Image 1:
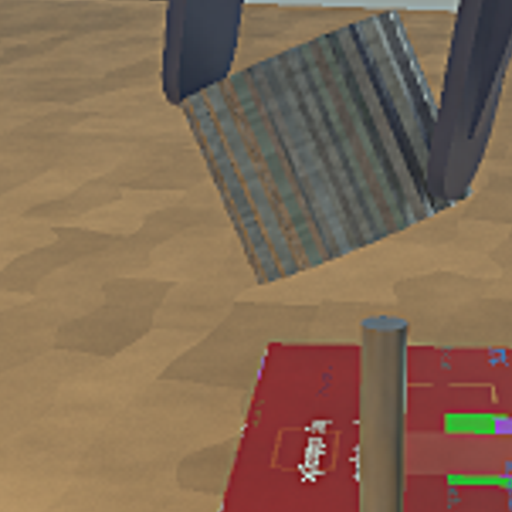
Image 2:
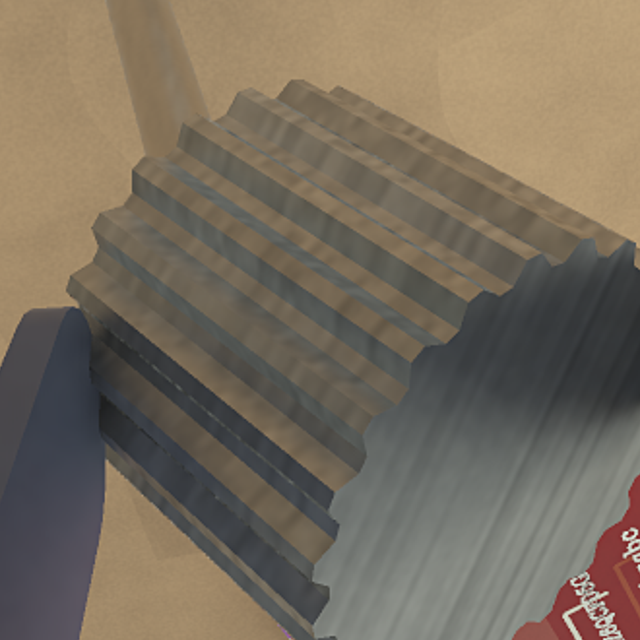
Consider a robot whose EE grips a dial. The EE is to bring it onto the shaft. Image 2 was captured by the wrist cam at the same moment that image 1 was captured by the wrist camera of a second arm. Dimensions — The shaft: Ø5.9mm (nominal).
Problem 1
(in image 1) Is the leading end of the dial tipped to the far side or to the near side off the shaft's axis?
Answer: near side

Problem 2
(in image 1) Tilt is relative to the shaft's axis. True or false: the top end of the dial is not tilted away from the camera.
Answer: False

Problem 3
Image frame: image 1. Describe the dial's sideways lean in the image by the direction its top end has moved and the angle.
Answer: Left, 24°

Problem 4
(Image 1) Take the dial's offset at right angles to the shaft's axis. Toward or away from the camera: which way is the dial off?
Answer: Toward the camera
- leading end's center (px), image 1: [365, 237]
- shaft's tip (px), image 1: [384, 323]
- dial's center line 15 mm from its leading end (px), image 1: [317, 124]
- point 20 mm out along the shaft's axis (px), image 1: [387, 167]
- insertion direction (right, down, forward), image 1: [-0.01, 0.95, 0.31]
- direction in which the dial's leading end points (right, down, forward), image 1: [0.39, 0.91, 0.12]
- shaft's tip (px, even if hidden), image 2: [208, 234]
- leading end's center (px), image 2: [251, 286]
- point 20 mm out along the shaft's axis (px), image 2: [262, 412]
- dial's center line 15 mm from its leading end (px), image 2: [406, 398]
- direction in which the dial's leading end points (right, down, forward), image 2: [-0.66, -0.40, 0.64]
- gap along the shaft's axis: 11.8 mm
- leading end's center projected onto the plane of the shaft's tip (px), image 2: [219, 191]
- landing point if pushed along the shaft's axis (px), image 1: [364, 329]

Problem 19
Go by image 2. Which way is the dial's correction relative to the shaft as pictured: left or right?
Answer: Left

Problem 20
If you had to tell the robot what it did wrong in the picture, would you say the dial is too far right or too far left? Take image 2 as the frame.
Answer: I'd say it's too far right.
